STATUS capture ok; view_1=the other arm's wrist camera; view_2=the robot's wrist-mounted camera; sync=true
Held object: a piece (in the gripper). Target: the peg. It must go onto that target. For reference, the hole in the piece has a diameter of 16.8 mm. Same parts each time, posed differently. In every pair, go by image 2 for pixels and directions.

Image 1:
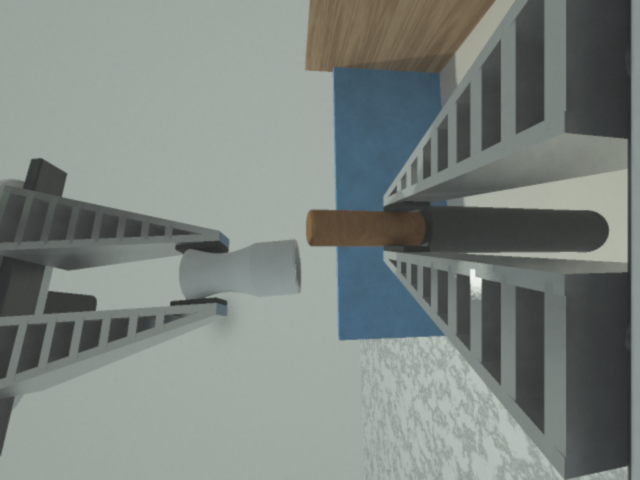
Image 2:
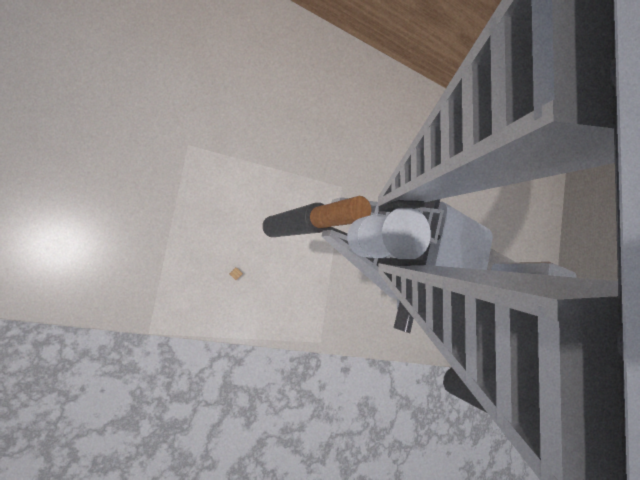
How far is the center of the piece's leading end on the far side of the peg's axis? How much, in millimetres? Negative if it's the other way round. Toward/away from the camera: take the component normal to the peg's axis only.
-3.2
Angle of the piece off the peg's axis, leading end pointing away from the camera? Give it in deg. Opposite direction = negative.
16
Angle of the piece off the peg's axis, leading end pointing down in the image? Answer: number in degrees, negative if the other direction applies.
2
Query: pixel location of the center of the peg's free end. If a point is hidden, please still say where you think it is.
(361, 209)
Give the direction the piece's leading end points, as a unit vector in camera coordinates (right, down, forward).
[-0.22, 0.02, 0.97]

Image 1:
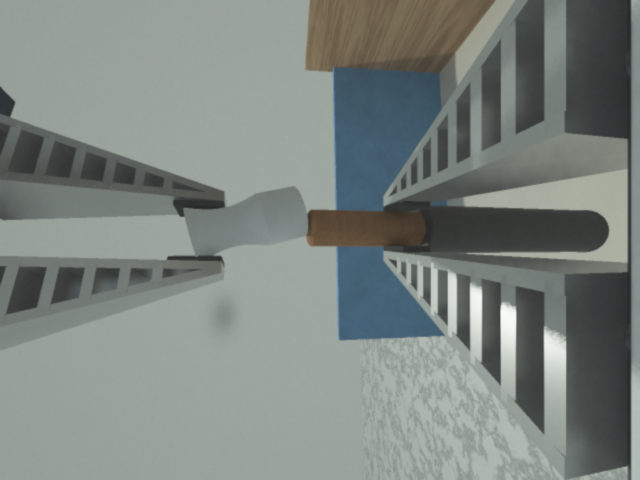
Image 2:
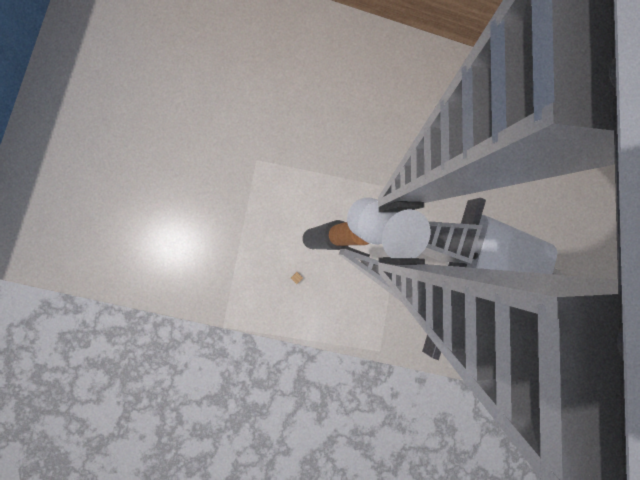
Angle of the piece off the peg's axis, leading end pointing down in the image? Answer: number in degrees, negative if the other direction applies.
-16
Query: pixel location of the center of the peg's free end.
(364, 231)
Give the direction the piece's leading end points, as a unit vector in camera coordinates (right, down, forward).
[-0.23, -0.25, 0.94]

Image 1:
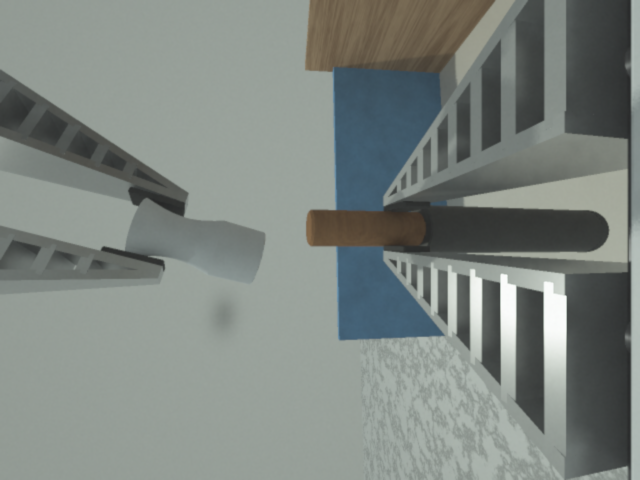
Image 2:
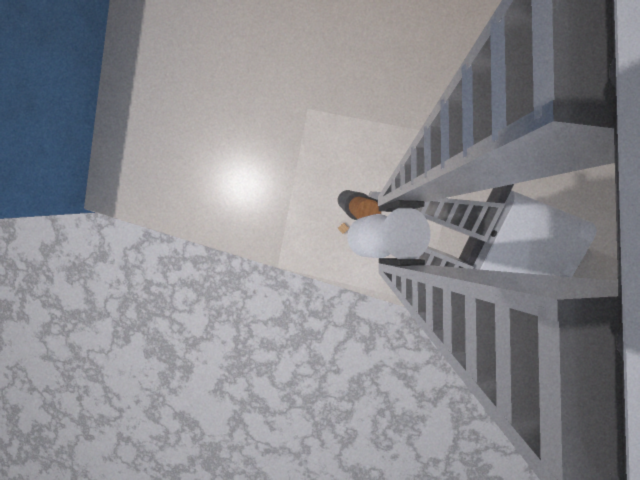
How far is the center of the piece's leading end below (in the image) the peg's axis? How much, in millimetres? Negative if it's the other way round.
11.5
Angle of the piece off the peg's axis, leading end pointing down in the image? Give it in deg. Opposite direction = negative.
12
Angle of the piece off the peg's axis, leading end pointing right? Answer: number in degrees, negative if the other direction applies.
-13
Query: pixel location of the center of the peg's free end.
(369, 212)
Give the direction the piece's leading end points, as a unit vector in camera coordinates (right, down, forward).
[-0.22, 0.02, 0.97]
